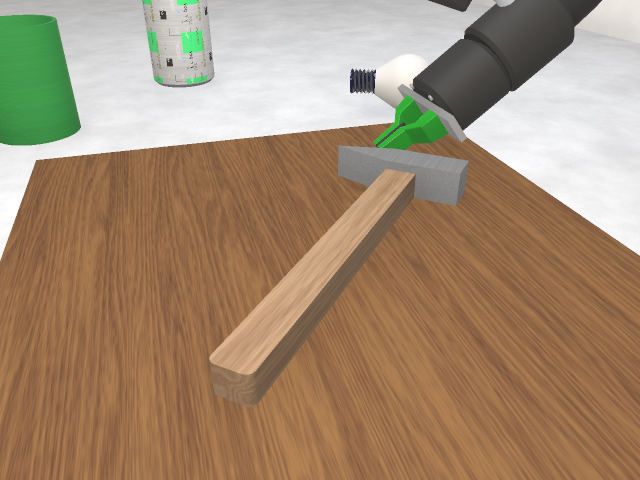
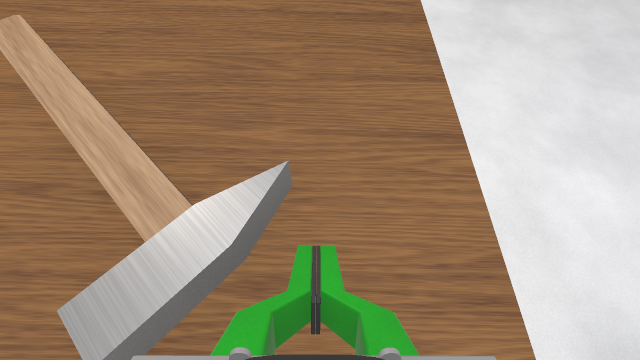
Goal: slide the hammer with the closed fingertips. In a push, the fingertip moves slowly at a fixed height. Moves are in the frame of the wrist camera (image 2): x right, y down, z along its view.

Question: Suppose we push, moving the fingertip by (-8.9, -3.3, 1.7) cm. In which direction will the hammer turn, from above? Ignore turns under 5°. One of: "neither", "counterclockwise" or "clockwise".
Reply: counterclockwise

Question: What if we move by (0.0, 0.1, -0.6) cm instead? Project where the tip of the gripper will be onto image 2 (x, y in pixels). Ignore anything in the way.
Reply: (317, 267)

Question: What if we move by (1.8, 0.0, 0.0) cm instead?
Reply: (357, 260)

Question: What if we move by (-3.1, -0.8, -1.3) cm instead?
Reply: (238, 250)

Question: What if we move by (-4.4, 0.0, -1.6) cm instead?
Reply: (201, 273)
